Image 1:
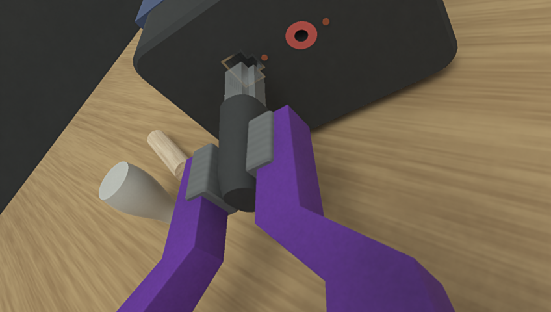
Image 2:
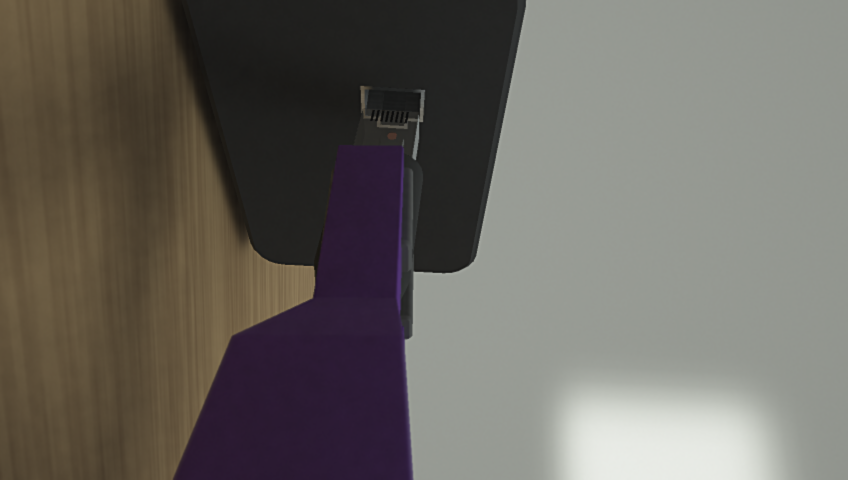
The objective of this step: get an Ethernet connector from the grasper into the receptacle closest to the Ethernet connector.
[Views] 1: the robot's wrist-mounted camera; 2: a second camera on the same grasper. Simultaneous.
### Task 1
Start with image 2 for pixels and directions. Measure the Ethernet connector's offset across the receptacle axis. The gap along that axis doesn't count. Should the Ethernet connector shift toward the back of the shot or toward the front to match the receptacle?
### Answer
Toward the front

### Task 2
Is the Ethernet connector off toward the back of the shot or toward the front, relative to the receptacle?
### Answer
Toward the back

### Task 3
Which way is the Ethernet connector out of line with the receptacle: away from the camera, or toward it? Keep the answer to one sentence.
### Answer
It is out of line away from the camera.

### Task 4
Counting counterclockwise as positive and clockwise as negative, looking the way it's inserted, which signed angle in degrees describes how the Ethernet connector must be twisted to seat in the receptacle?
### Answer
-2.4°

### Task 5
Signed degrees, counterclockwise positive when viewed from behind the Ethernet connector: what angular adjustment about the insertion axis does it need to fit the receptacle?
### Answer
-2.4

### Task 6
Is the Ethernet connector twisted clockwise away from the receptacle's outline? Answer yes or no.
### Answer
No

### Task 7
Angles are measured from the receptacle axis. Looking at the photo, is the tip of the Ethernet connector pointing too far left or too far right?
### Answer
It's pointing too far right.
